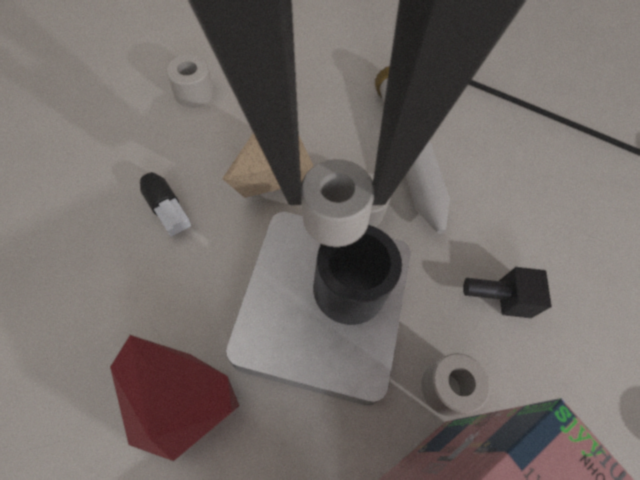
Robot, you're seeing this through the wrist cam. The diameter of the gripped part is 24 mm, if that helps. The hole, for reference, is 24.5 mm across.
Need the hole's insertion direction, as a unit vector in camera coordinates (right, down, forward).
[-0.06, 0.44, 0.89]
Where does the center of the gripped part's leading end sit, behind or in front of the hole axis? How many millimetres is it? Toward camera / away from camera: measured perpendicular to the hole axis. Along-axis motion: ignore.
6.5 mm behind
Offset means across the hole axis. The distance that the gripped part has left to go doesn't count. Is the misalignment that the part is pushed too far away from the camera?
Yes
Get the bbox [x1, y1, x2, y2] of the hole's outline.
[328, 232, 390, 289]
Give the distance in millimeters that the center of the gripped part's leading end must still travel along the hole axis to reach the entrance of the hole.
16.9 mm
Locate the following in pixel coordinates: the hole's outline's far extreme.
(366, 233)
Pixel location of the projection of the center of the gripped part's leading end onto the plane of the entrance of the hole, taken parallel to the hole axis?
(331, 237)
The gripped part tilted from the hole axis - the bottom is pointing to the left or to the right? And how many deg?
3 deg right
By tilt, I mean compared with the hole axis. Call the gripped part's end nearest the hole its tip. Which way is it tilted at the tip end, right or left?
right
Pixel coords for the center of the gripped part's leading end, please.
(335, 216)
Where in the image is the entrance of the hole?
(359, 260)
